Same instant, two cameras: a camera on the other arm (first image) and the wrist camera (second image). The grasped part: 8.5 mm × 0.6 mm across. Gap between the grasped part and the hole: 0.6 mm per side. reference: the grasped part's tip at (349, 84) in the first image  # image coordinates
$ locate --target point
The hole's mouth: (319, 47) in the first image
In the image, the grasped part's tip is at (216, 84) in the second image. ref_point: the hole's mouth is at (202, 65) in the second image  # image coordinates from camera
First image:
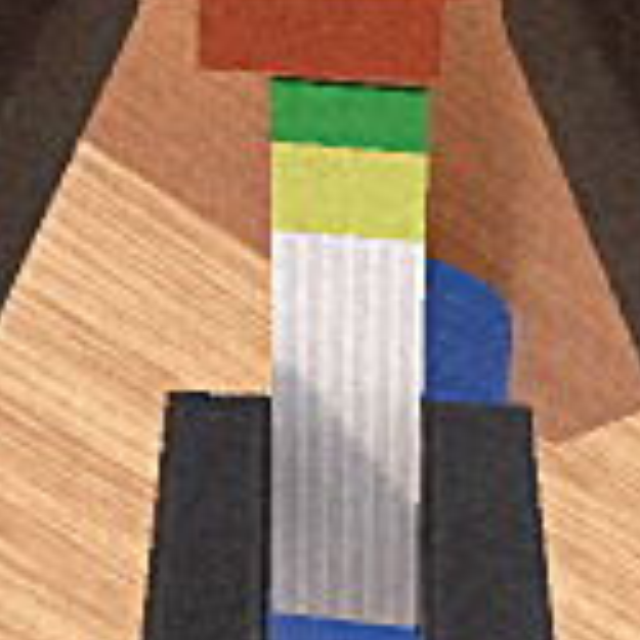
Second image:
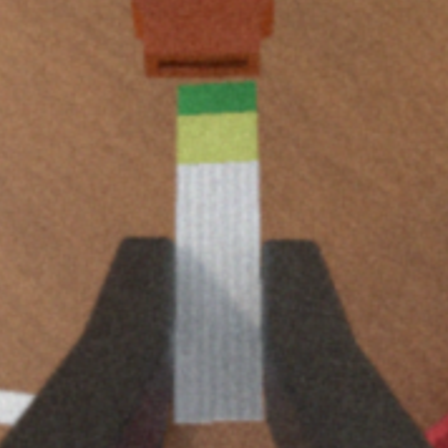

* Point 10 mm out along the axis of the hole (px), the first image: (316, 197)
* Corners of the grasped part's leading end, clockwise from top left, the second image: (177, 85), (255, 80), (256, 83), (178, 88)
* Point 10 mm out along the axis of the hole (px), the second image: (201, 144)
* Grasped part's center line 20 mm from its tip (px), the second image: (217, 249)
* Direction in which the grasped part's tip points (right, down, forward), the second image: [0.05, -0.87, 0.49]
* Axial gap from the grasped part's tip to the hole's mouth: 2.4 mm
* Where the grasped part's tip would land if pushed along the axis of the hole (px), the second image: (217, 65)
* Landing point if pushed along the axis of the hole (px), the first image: (349, 48)
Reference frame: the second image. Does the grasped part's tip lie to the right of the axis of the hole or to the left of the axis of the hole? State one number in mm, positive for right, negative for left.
1.6
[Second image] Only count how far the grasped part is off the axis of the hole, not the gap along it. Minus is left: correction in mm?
-1.6 mm
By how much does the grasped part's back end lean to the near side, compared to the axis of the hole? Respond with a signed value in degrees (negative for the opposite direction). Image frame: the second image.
0
